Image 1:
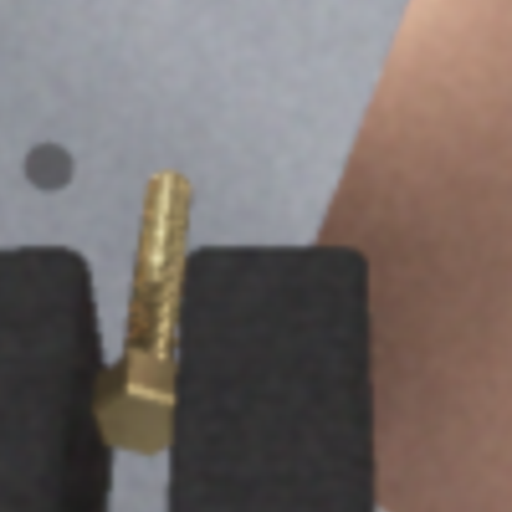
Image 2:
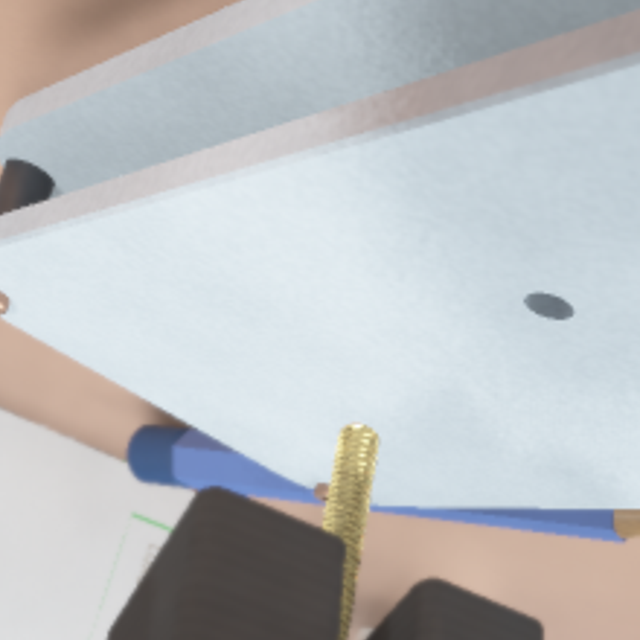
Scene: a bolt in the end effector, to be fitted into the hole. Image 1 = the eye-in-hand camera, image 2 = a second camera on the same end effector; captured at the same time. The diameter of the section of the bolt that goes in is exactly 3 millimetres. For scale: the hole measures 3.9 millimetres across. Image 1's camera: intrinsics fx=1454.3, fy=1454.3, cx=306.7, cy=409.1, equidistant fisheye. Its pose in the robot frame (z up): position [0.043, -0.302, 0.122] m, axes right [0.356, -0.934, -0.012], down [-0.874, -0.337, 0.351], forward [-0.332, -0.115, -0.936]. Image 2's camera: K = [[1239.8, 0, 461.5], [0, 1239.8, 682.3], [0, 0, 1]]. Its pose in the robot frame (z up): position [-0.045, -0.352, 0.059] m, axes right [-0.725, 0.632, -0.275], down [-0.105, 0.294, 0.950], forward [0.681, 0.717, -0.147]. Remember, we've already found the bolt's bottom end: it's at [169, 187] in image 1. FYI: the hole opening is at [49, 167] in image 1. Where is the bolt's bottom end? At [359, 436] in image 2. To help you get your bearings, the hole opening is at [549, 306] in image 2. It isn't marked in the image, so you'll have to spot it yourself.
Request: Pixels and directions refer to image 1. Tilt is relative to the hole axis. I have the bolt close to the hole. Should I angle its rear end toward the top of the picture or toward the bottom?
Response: Top

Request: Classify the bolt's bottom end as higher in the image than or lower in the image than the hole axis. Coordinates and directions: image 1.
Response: Higher

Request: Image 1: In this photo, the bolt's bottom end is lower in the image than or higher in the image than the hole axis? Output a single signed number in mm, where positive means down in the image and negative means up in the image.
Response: -1

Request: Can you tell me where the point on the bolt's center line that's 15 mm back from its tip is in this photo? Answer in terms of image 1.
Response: [149, 339]

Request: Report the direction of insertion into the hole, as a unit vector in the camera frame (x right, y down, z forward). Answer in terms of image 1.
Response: [0.01, -0.35, 0.94]

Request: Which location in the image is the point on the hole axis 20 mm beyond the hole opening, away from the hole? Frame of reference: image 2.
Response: [475, 556]

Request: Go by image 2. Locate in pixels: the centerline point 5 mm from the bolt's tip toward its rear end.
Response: [350, 492]

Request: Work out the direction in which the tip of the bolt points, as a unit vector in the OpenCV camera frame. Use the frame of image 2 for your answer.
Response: [0.09, -0.87, 0.48]

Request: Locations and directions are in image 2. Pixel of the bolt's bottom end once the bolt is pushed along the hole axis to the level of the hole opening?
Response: [418, 247]

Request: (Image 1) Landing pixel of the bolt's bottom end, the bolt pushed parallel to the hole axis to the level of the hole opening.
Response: [190, 146]
